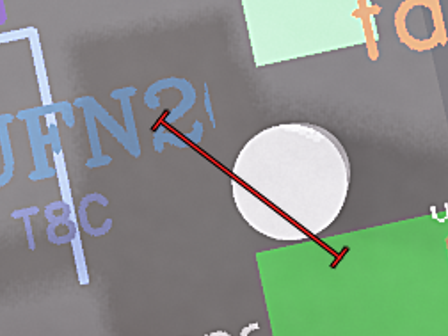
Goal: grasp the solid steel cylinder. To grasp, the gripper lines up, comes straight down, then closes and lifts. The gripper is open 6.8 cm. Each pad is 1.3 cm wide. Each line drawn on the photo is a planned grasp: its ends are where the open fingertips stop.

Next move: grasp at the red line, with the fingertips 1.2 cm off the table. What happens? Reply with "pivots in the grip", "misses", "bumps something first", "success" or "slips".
success
